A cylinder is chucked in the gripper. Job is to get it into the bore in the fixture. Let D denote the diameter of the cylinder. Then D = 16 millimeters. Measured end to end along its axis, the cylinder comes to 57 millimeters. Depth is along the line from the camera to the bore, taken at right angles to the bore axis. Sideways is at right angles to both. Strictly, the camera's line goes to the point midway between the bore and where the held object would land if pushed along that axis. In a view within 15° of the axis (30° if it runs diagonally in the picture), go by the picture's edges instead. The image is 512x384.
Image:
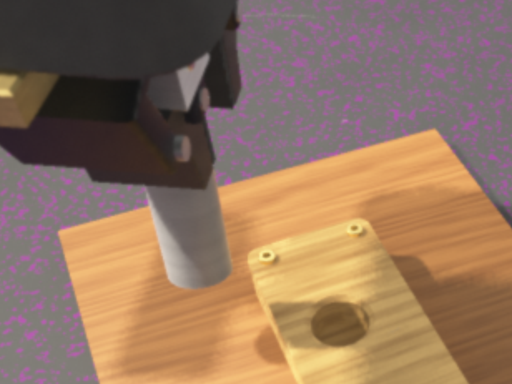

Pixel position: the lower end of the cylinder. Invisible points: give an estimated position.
[200, 270]
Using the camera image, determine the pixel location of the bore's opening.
[339, 320]
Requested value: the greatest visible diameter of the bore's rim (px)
59
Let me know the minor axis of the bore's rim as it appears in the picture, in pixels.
45
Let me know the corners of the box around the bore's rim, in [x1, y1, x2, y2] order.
[310, 298, 369, 343]
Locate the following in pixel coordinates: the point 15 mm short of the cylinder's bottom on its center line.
[189, 220]
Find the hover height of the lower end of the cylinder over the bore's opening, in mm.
18.0
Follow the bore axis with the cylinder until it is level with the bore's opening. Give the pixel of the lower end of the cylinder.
[215, 314]
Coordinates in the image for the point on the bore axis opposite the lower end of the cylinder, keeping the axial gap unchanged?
[333, 277]
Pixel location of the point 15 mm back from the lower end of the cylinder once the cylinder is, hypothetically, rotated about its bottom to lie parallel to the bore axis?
[185, 228]
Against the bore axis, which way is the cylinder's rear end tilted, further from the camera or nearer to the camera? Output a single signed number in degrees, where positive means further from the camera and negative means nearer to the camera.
12
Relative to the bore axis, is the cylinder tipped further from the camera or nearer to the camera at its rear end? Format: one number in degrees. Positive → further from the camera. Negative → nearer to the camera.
12
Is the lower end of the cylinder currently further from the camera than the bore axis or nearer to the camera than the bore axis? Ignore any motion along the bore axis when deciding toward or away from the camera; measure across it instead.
further
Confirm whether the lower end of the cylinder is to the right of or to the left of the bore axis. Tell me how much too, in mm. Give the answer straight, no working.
32.1 mm left
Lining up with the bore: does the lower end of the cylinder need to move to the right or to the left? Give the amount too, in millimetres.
32.1 mm right
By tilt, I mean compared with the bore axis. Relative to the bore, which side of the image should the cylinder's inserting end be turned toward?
Right
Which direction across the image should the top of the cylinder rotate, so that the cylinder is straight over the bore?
Left
